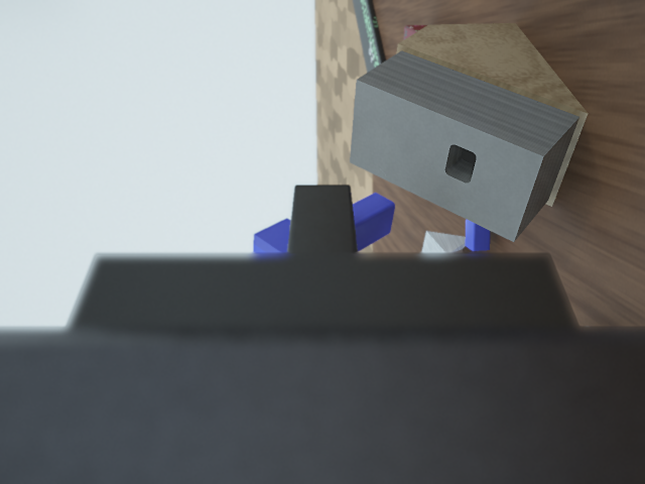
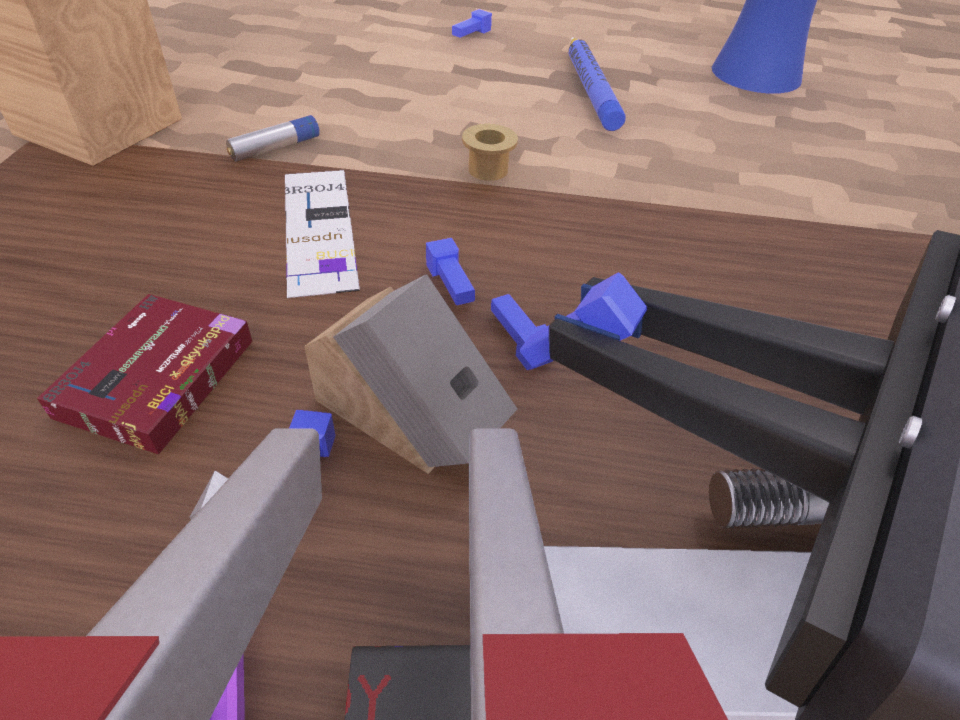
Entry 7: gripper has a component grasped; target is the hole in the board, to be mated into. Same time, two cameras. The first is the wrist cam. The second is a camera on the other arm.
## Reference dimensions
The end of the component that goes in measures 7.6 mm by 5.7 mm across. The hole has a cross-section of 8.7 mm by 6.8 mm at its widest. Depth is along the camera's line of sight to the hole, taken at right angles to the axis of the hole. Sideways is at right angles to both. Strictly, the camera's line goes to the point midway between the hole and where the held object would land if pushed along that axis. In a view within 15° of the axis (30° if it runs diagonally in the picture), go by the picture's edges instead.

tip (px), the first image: (381, 213)
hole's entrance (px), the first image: (460, 164)
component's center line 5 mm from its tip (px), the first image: (365, 222)
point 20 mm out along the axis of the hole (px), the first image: (414, 207)
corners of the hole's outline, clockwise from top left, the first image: (450, 142), (477, 154), (469, 185), (444, 173)
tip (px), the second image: (532, 350)
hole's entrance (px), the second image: (464, 382)
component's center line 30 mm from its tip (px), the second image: (626, 302)
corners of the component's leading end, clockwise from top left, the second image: (532, 333), (545, 350), (533, 368), (518, 350)
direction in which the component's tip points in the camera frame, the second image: [-0.62, 0.34, 0.71]
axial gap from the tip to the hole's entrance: 0.0288 m
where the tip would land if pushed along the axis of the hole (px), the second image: (464, 369)
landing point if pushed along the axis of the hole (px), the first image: (452, 150)

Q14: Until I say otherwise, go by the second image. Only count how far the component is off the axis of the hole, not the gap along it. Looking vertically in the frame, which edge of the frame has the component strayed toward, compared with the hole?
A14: The top edge

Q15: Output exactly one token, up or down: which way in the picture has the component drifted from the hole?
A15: up

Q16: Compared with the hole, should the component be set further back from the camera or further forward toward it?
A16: Further forward

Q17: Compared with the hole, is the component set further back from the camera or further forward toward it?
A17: Further back

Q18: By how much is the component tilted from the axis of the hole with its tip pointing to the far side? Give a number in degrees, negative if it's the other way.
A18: -4.8

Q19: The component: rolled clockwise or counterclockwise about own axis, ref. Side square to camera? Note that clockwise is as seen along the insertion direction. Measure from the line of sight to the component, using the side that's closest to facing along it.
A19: counterclockwise
